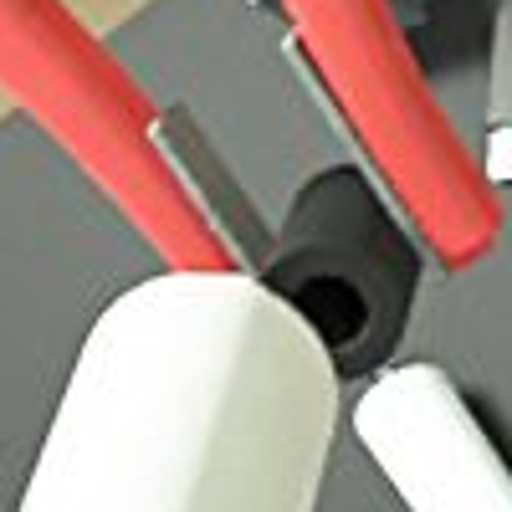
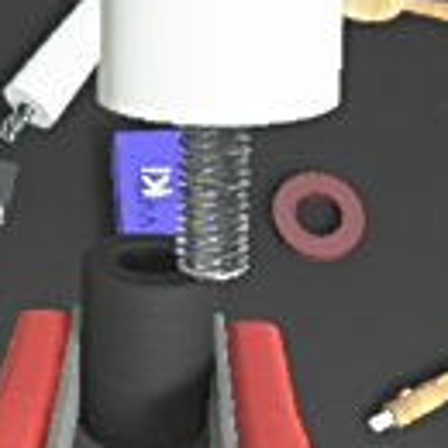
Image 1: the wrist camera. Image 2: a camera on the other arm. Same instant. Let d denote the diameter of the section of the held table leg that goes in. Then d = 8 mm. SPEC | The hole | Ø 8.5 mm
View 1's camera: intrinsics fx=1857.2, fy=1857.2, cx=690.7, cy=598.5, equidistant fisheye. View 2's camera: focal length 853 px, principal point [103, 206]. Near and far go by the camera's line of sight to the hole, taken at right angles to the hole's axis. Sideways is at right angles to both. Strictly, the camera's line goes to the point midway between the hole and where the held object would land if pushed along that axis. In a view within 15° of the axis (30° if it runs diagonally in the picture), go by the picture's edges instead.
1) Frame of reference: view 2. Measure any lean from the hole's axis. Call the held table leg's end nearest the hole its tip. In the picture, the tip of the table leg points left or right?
right

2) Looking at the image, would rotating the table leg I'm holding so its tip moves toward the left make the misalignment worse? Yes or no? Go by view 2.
No

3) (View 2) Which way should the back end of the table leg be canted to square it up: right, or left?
It should be canted right.

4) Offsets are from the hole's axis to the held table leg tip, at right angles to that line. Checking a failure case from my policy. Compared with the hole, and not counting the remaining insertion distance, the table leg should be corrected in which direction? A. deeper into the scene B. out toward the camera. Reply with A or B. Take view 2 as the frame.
A

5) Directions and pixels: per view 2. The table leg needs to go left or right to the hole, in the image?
Left

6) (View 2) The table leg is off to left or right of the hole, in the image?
Right
